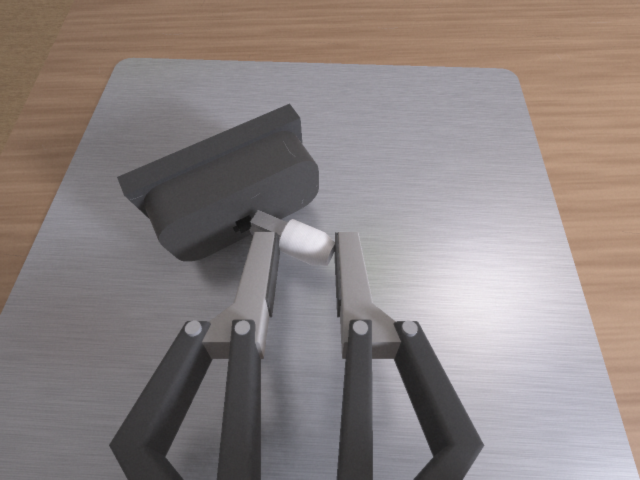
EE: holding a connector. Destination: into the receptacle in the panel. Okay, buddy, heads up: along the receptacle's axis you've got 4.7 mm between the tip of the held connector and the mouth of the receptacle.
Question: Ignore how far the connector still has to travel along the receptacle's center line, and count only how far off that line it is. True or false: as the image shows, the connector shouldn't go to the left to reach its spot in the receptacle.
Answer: False
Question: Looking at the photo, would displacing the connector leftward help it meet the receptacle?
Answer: Yes
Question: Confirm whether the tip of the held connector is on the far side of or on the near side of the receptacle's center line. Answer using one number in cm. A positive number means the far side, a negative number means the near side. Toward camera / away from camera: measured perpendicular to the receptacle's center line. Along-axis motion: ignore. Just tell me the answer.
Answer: -0.5
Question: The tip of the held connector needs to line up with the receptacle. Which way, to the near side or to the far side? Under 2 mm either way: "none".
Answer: Far side
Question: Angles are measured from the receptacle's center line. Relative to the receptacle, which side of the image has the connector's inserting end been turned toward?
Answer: Left
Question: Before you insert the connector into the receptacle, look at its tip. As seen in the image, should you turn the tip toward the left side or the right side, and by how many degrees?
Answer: The right side, 34 degrees
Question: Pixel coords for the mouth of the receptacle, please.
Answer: (245, 224)
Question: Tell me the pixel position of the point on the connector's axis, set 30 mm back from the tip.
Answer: (317, 248)
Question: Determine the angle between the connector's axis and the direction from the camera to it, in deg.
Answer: 67°
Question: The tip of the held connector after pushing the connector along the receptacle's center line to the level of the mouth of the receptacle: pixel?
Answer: (251, 214)
